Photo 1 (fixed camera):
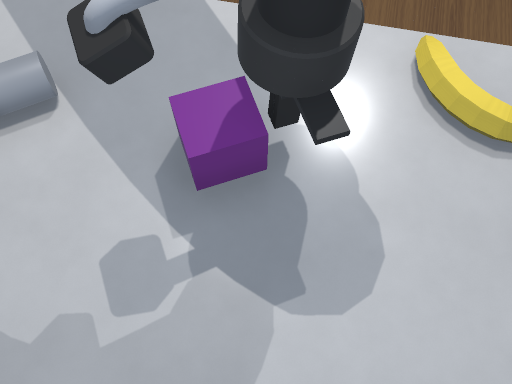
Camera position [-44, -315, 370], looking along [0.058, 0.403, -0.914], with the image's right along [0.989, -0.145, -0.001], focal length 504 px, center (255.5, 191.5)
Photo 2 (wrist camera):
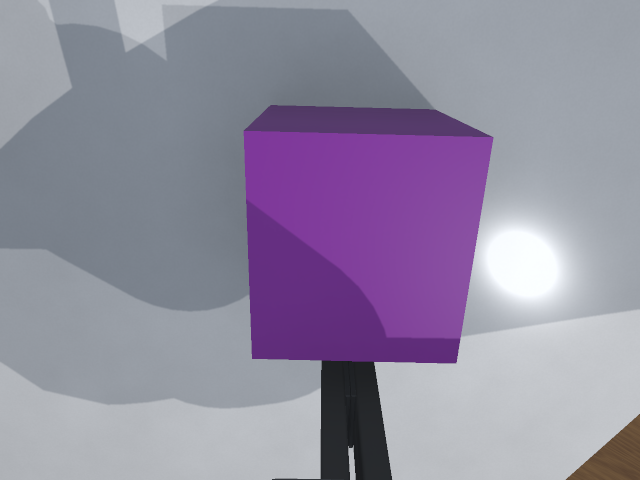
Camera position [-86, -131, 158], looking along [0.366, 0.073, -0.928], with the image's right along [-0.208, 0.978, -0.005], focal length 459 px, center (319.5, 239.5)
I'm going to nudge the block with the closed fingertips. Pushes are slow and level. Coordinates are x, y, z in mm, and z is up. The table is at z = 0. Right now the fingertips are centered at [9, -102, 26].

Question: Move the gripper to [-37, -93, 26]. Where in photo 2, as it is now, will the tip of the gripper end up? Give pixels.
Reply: [407, 245]

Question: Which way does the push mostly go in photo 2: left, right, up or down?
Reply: up

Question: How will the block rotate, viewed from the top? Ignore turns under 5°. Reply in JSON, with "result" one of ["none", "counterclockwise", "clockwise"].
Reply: {"result": "counterclockwise"}

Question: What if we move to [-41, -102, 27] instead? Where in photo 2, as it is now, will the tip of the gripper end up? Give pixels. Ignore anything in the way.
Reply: [382, 231]

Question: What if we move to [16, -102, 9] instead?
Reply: [339, 348]

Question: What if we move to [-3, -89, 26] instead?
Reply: [391, 340]
